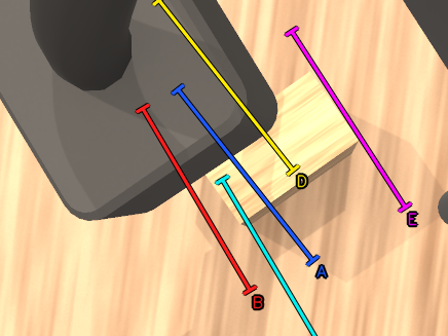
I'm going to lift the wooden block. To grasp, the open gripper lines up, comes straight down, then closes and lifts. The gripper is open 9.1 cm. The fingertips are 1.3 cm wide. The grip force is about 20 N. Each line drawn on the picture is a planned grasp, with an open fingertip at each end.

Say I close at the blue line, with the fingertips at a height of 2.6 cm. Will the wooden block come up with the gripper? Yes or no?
Yes
